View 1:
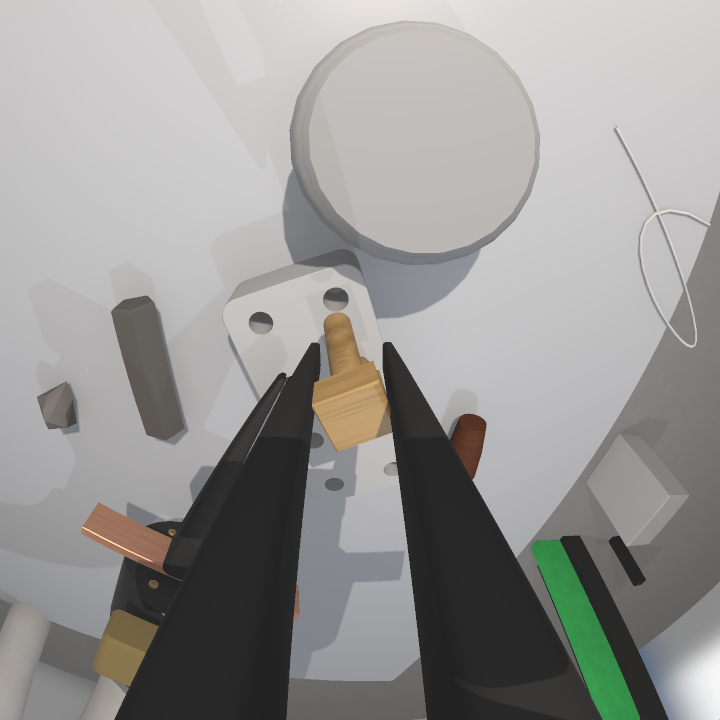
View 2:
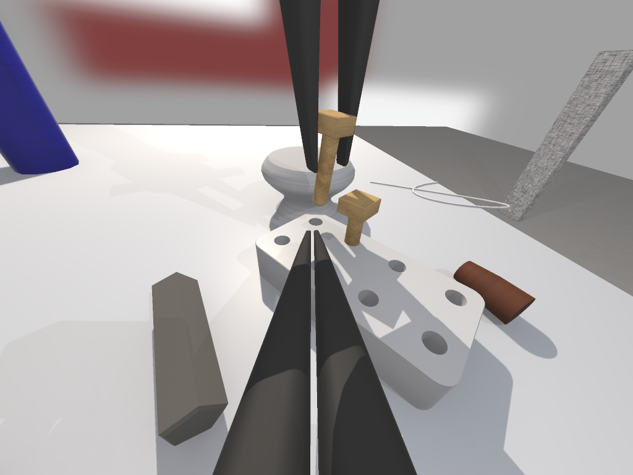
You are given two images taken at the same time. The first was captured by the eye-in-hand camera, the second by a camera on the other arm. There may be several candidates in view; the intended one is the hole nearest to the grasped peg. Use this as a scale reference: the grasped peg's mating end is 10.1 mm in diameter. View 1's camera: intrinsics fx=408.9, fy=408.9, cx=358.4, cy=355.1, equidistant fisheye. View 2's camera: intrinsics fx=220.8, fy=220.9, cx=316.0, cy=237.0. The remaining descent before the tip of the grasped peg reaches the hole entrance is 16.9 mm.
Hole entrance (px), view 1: [335, 299]
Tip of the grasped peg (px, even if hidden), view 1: [336, 323]
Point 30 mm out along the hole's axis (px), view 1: [337, 329]
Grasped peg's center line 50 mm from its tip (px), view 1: [354, 407]
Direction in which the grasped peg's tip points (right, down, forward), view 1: [-0.14, -0.51, 0.85]
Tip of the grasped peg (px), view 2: [319, 203]
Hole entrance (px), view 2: [315, 221]
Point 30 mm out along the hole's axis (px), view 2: [318, 183]
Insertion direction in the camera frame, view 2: [-0.06, 0.80, 0.60]
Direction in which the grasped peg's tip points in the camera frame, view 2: [-0.14, 0.78, 0.61]
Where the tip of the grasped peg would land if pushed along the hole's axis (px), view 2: [317, 223]
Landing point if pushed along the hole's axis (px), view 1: [335, 306]
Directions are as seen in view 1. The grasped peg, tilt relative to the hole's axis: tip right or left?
Left
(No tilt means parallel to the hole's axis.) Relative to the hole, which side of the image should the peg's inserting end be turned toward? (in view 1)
Right
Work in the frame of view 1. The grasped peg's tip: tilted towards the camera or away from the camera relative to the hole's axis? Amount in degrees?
Towards, 4°
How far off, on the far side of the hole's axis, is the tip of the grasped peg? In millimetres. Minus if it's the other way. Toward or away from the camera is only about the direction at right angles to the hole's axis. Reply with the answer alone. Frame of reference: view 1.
3.1
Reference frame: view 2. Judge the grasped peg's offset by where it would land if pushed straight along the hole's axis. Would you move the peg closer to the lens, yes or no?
No
